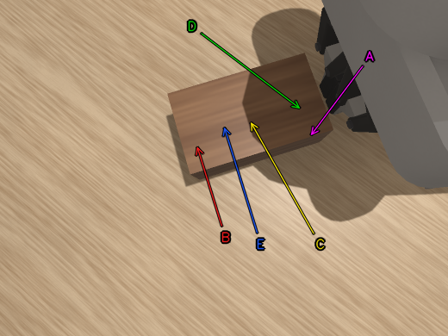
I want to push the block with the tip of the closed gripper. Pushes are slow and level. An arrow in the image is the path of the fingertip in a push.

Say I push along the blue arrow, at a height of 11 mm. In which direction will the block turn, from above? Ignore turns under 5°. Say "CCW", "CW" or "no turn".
CW
